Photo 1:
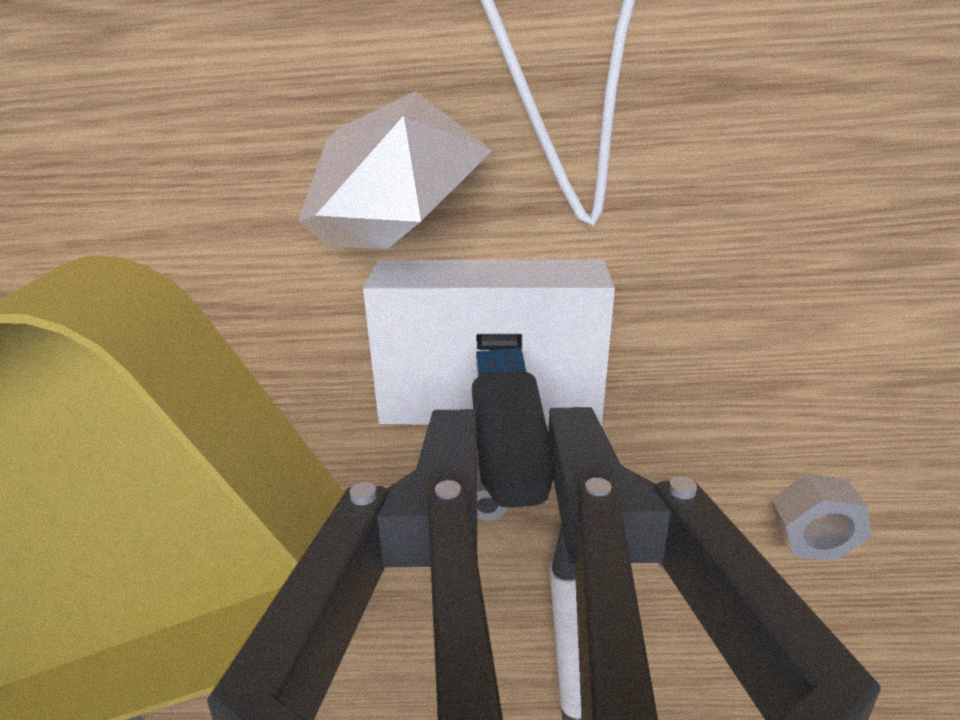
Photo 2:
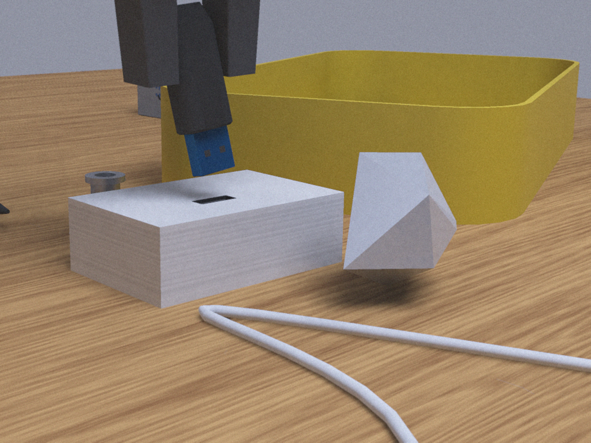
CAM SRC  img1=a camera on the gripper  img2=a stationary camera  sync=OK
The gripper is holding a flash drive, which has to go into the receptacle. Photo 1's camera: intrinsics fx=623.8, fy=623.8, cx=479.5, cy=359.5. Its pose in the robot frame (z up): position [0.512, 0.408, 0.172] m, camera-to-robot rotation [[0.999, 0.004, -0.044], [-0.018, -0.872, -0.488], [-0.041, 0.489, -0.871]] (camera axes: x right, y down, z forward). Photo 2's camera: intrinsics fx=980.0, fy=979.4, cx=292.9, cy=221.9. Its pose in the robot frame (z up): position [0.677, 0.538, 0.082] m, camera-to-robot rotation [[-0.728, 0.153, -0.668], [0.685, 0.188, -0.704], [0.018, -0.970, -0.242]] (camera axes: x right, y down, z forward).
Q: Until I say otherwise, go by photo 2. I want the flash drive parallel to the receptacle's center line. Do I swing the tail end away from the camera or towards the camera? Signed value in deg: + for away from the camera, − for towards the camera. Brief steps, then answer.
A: If it were straight, the flash drive would be seen about 79° from end-on
It's seen about 83° from end-on
Its tail end leans 83 - 79 = 4° away from the camera, so its tip points towards the camera
So: -4
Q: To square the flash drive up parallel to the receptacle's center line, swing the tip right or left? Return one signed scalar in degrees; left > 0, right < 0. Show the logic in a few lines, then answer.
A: Tip at (214, 171)
30 mm back along its center line: (191, 63)
If it were straight, that would be at (214, 62)
The difference has a component of 22.2 px left
At about 3.72 px/mm, that's 22.2 / 3.72 = 6.0 mm
Its tail end leans asin(6.0 / 30) = 12° that way, so its tip points right
So: 12
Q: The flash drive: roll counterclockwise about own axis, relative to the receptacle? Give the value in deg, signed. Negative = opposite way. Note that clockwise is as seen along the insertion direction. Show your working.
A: Across its tip, its midline runs from (197, 176) to (230, 166)
Matched to the receptacle, that would run from (197, 176) to (230, 166)
So it's rolled about 0°
So: 0
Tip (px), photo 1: (499, 355)
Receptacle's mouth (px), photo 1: (499, 341)
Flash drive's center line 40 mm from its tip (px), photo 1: (518, 473)
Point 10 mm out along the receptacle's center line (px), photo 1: (498, 359)
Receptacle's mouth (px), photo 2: (214, 199)
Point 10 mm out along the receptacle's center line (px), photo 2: (214, 164)
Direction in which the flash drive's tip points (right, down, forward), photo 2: [0.19, 0.96, 0.19]
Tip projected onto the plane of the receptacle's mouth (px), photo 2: (214, 199)
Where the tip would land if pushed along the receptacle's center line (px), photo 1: (499, 341)
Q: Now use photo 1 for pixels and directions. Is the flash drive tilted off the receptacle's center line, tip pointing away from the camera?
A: No
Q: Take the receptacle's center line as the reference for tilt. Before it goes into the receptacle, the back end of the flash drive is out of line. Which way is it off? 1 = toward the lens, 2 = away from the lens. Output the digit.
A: 2
